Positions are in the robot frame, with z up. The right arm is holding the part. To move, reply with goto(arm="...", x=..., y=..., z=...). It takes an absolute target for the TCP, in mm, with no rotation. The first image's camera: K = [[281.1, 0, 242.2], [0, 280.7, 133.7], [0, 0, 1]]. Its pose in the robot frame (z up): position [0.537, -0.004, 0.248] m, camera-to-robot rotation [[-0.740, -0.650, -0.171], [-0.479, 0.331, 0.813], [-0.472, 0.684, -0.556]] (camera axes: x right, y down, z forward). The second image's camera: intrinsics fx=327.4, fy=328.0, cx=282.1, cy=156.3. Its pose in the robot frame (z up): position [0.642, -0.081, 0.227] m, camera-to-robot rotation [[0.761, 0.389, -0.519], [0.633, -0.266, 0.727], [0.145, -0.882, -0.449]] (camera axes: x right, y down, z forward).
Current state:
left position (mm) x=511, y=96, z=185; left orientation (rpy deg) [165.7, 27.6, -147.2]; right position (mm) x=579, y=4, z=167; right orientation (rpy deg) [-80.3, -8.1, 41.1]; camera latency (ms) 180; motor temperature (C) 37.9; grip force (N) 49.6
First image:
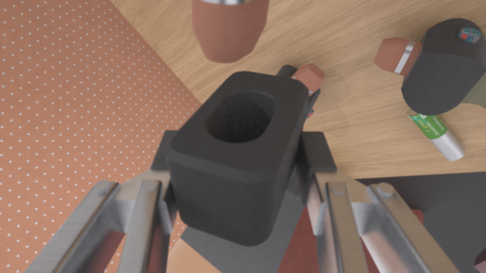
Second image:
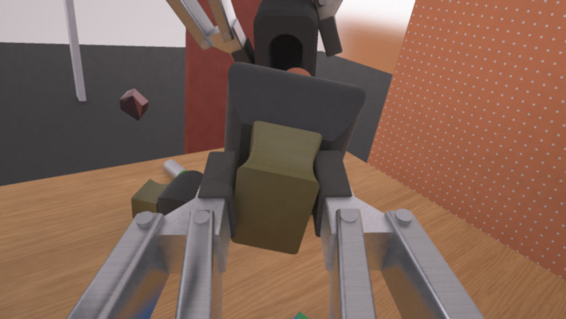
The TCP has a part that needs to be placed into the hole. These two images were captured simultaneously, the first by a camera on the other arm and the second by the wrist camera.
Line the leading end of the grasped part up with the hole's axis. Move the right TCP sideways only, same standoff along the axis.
goto(arm="right", x=574, y=-1, z=171)
